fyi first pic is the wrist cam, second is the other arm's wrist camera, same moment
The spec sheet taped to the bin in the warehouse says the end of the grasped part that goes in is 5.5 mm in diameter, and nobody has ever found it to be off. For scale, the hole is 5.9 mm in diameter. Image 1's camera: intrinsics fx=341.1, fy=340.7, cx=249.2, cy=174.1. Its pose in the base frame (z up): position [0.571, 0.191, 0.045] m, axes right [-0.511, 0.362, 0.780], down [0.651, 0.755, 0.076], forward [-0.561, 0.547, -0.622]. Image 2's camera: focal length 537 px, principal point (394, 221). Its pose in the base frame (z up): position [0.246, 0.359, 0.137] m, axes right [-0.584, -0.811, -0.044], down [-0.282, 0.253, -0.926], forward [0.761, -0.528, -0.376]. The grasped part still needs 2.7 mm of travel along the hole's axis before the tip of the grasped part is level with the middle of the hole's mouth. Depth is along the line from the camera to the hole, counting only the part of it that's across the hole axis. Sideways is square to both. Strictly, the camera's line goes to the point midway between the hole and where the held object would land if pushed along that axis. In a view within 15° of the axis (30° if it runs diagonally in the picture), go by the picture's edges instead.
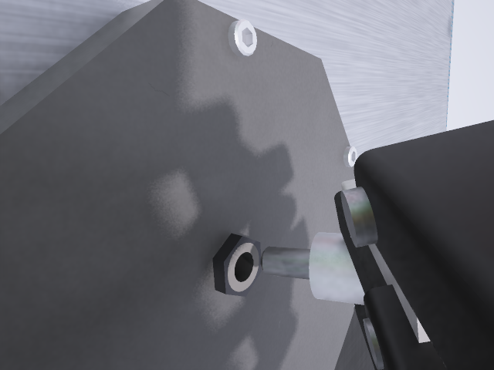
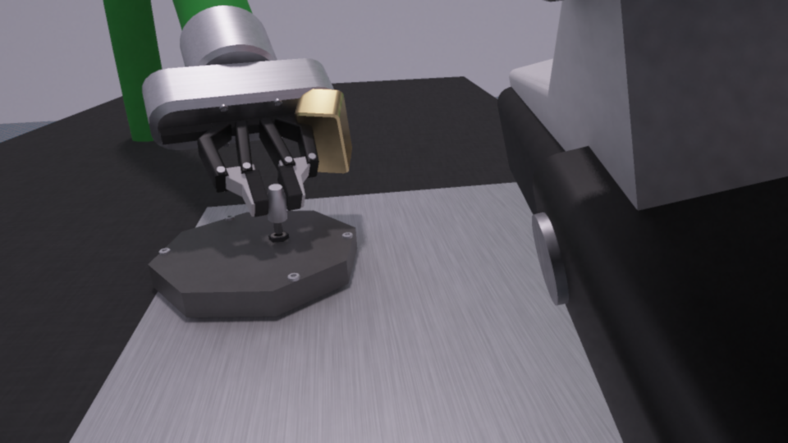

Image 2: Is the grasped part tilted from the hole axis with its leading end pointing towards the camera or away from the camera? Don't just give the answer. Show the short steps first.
If it were straight, the grasped part would be seen about 68° from end-on
It's seen about 56° from end-on
Its tail end leans 68 - 56 = 12° towards the camera, so its leading end points away from the camera
Answer: Away

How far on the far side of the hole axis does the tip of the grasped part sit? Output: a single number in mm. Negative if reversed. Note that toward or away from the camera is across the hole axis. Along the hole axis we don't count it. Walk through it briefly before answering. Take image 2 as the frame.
Image 2: leading end at (278, 232), hole at (278, 234)
Image 1: leading end at (264, 260), hole at (244, 266)
Let g be the gap along the axis, d the offset away from image 2's camera, and s the offset to the right in image 2
s ≈ 0.3 mm
In image 2 it looks 1.3 mm out along the axis: 0.92 g + 0.38 d = 1.3
In image 1 it looks 3.5 mm out along the axis: 0.81 g - 0.44 d - 0.39 s = 3.5
Solving: g = 2.7 mm, d = -3.2 mm
Answer: -3.2

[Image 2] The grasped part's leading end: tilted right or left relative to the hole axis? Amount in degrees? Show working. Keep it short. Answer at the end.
Leading end at (278, 232)
30 mm back along its center line: (275, 191)
If it were straight, that would be at (272, 187)
The difference has a component of 2.5 px right
At about 1.7 px/mm, that's 2.5 / 1.7 = 1.5 mm
Its tail end leans asin(1.5 / 30) = 3° that way, so its leading end points left
Answer: 3° left

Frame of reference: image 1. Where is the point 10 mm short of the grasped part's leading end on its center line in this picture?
(313, 264)

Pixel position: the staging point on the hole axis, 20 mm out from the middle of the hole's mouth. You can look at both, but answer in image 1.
(340, 297)

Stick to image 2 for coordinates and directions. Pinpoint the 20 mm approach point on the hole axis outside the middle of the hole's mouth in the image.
(274, 205)

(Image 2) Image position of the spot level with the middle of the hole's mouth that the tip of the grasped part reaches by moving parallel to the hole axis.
(279, 236)

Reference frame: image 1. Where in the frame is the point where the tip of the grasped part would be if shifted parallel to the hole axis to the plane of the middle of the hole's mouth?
(253, 257)
